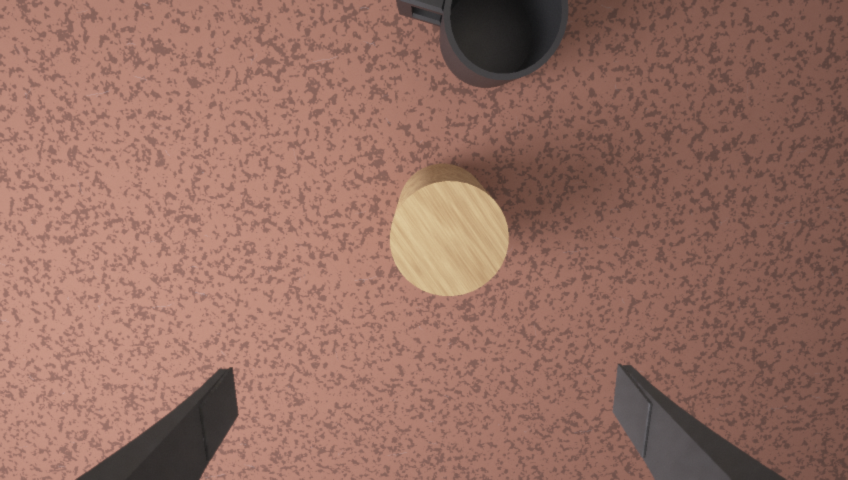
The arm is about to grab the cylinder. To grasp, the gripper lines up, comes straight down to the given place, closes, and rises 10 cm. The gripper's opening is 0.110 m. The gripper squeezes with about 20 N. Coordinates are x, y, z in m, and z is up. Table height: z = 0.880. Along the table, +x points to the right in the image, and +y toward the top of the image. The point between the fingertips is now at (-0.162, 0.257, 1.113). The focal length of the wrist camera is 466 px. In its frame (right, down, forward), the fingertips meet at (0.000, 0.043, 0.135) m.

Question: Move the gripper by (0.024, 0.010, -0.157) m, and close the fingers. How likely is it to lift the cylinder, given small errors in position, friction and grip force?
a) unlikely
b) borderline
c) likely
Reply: c

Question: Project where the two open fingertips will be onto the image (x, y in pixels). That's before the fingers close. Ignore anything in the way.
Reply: (372, 229) and (552, 227)

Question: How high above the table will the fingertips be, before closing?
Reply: 0.075 m

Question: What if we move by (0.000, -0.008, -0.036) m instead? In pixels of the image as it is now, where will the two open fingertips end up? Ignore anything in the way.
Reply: (276, 354) and (573, 351)

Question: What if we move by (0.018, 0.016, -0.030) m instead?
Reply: (318, 299) and (638, 296)

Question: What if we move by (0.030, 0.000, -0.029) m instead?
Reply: (354, 344) and (668, 341)

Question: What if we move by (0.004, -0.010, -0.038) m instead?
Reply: (289, 356) and (583, 354)
